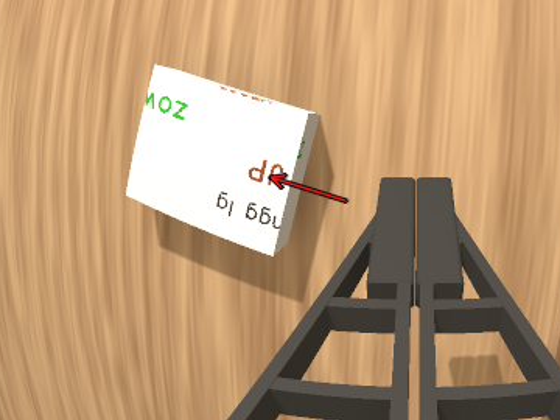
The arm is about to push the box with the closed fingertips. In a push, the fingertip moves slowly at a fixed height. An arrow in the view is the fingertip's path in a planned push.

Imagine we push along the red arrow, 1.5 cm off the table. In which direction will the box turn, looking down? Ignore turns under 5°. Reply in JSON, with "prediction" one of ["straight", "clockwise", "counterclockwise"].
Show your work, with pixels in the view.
The push goes from (345, 200) to (271, 177).
In the view, it goes mostly left.
The center of mass is at (218, 156). Projected to the push's height, it's at (214, 157).
The push's line passes through the center of mass.
Pushing left, through the center of mass, slides it with almost no turn.
Answer: {"prediction": "straight"}
